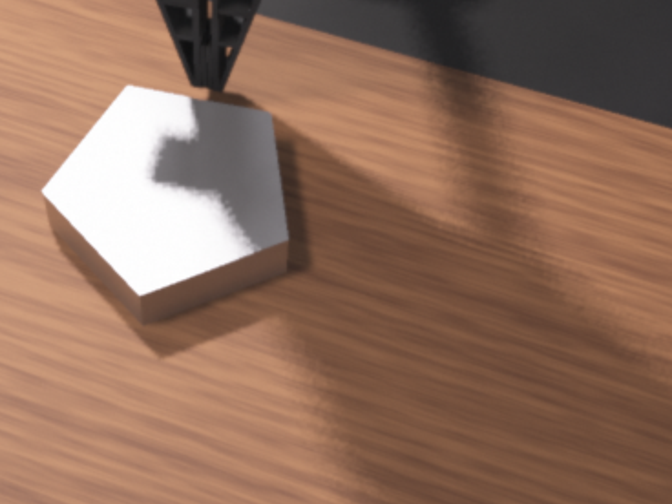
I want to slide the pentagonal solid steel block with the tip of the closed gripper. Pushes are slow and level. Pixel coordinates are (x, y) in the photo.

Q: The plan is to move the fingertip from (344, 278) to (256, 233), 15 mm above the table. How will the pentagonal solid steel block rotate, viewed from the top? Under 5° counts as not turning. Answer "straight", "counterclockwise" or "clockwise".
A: straight
